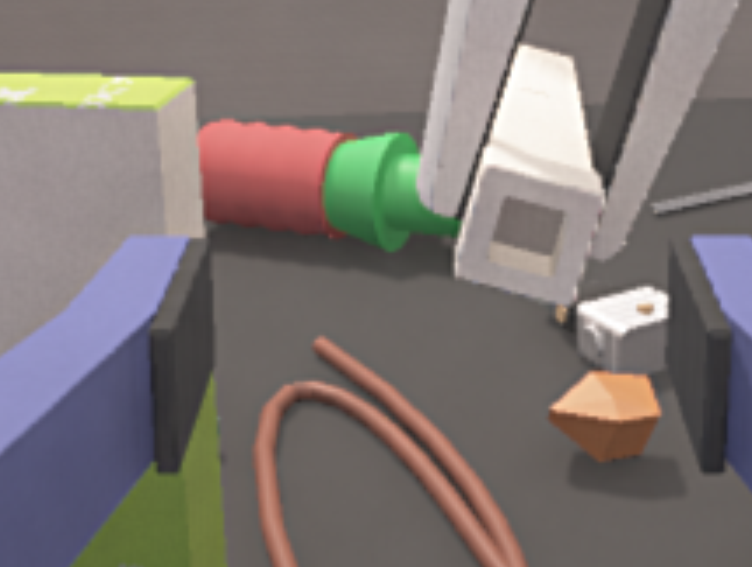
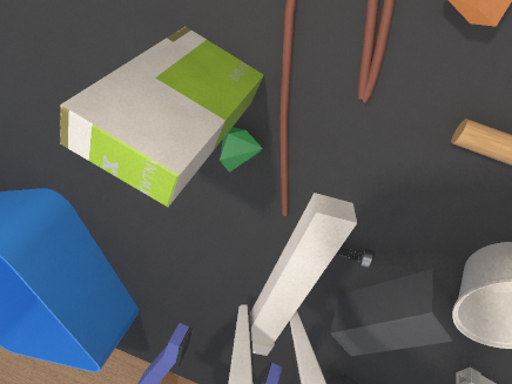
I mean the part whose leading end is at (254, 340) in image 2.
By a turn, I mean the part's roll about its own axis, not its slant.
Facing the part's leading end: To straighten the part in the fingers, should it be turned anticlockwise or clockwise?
Clockwise

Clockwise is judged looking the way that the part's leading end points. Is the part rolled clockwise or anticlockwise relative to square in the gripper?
Clockwise
